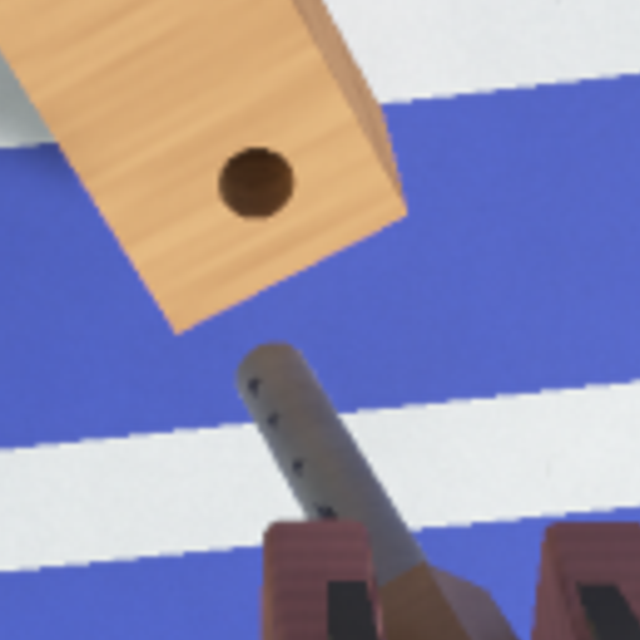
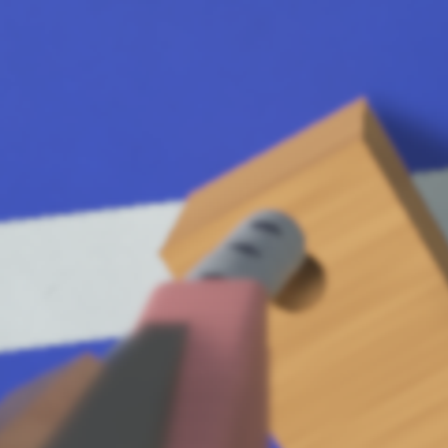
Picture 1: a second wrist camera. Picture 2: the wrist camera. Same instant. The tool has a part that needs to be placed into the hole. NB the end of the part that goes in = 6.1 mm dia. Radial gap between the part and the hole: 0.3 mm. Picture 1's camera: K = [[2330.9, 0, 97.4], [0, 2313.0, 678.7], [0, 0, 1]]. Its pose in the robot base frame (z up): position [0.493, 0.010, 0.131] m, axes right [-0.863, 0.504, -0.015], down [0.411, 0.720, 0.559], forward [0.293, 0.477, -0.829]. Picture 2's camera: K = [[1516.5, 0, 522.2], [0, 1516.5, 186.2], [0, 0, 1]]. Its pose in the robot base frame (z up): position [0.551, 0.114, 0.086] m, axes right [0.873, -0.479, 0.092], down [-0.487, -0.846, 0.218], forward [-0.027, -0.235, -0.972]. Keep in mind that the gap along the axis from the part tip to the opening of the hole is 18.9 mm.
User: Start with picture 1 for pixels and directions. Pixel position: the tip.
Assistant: (270, 374)

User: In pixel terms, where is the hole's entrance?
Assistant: (256, 183)

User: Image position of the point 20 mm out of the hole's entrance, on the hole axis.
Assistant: (266, 279)

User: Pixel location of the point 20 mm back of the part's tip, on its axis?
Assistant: (334, 484)

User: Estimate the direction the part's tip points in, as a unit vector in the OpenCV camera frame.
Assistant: [-0.18, -0.53, 0.83]

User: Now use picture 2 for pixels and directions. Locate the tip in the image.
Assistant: (272, 242)

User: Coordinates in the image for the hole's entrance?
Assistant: (294, 281)

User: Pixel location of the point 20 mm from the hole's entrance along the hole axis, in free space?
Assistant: (281, 345)

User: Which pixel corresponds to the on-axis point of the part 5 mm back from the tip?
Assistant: (257, 259)

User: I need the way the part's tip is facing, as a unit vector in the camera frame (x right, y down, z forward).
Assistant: [0.10, -0.24, 0.97]

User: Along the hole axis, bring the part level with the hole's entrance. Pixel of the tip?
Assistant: (286, 193)

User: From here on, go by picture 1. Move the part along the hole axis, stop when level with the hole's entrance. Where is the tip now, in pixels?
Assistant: (260, 278)

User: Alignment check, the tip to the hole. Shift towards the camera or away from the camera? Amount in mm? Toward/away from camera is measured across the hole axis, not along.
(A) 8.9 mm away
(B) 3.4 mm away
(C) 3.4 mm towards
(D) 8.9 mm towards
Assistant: D

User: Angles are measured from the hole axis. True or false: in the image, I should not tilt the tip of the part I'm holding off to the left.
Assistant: True
